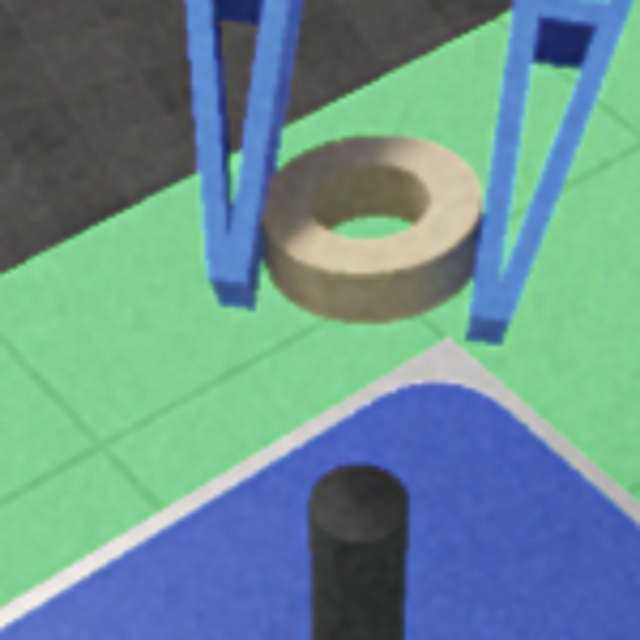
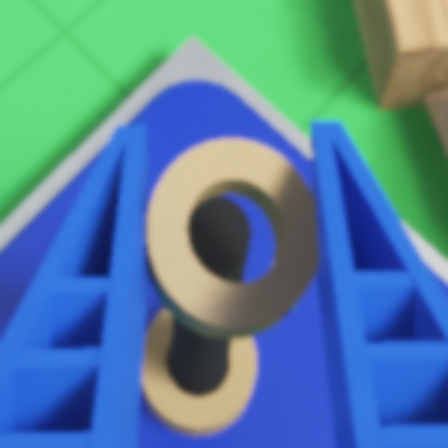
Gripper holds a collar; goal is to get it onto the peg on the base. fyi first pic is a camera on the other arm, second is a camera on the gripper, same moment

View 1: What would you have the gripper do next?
Tilt the collar's top 4° right and 6° closer to the camera, pivoting on its bottom. Shift the collar 0.0007 m left and 0.0076 m closer to the camera. Then push it straight on.
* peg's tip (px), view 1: (359, 501)
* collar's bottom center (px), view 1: (373, 255)
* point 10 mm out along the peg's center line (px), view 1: (360, 415)
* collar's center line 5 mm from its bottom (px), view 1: (369, 201)
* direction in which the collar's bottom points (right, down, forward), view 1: [0.07, 0.69, 0.72]
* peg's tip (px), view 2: (215, 231)
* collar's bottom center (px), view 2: (227, 244)
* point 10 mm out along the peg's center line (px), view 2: (220, 196)
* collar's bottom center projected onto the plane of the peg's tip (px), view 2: (217, 308)
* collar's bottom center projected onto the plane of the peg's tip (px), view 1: (369, 427)
